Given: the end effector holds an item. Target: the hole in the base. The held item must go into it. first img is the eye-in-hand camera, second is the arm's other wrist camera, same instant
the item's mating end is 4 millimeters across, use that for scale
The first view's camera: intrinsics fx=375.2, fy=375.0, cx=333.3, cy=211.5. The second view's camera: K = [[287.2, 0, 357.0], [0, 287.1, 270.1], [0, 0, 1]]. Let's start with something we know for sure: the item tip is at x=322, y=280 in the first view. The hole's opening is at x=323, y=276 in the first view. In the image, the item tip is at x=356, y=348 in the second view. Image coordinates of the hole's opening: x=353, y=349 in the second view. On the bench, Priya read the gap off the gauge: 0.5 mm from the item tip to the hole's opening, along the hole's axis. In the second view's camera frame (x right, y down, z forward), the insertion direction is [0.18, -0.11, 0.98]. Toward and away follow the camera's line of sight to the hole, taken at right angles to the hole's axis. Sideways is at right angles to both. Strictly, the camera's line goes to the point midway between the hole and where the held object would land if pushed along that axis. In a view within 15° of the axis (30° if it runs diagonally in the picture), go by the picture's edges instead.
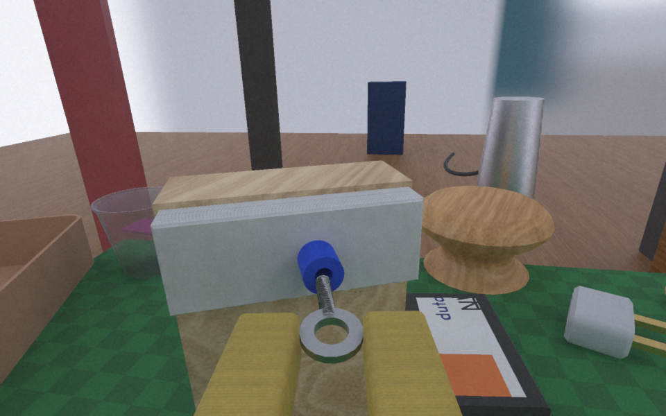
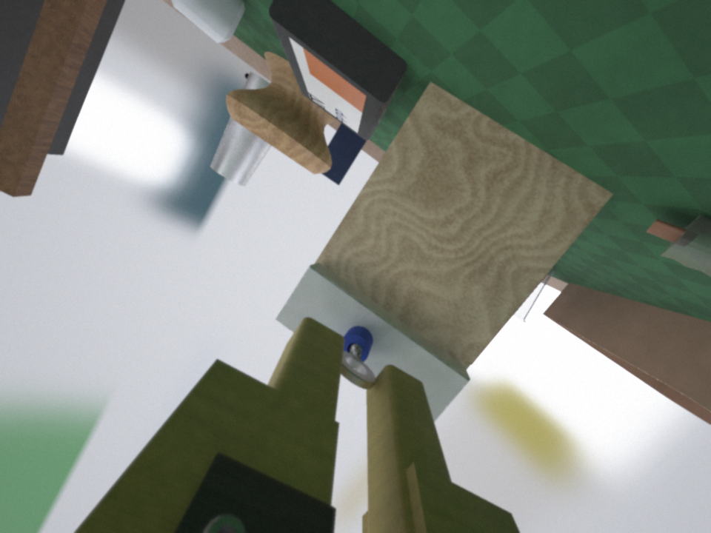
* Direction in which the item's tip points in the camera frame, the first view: [-0.13, -0.49, 0.86]
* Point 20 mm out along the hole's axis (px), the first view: x=341, y=321
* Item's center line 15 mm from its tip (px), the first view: x=329, y=321
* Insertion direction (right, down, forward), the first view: [-0.22, -0.35, 0.91]

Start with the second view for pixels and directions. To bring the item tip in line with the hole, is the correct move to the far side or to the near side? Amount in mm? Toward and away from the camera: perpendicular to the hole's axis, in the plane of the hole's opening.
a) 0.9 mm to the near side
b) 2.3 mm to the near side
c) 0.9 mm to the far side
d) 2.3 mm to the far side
c

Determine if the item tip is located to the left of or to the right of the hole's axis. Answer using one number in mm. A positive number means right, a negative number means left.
0.6
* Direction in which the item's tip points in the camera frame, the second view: [0.02, -0.04, 1.00]
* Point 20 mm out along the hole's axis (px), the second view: x=340, y=374
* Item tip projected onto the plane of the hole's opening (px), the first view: x=322, y=279

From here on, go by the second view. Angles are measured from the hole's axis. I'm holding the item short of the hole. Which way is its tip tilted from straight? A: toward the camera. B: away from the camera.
B

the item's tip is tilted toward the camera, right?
no
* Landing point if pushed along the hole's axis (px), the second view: x=356, y=348

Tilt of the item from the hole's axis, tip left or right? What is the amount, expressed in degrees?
Left, 6°

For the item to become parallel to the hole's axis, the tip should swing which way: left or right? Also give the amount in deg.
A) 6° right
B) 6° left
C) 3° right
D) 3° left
A
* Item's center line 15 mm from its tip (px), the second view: x=354, y=364

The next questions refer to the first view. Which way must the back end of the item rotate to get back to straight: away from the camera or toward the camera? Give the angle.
Toward the camera, 6°

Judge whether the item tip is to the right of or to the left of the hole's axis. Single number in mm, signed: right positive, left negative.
-0.7

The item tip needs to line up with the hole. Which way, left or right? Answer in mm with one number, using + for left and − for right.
-0.7
